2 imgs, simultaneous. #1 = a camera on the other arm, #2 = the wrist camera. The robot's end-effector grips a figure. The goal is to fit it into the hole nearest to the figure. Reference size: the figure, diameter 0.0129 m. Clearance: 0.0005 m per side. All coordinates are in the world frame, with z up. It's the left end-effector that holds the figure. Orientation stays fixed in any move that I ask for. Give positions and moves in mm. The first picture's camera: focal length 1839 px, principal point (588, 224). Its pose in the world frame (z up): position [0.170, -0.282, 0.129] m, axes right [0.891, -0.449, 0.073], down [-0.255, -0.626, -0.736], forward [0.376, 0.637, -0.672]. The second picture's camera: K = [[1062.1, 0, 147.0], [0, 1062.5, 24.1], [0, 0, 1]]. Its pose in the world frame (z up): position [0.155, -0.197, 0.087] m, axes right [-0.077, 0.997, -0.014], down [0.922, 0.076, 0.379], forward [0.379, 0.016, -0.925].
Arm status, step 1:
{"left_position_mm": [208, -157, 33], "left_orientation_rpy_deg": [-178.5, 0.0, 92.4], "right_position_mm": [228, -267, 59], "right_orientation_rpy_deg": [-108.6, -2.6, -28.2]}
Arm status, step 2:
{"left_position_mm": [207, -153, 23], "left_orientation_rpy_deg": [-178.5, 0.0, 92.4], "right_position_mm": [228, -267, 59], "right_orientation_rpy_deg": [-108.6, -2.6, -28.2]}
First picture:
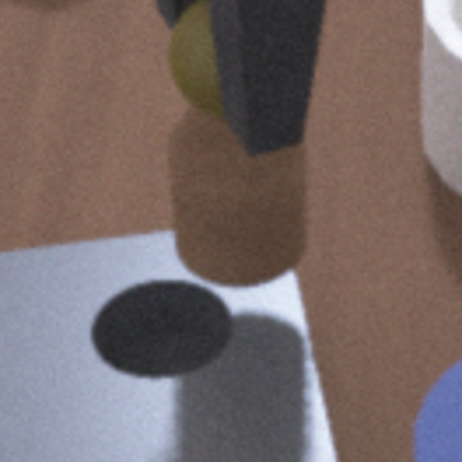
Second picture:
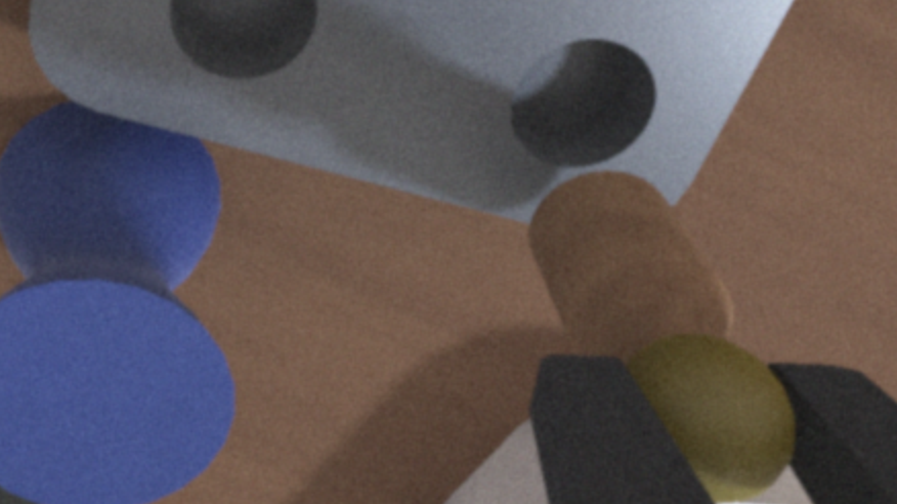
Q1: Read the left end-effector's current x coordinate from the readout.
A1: 207
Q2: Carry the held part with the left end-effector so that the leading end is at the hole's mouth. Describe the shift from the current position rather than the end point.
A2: [-9, -1, -8]
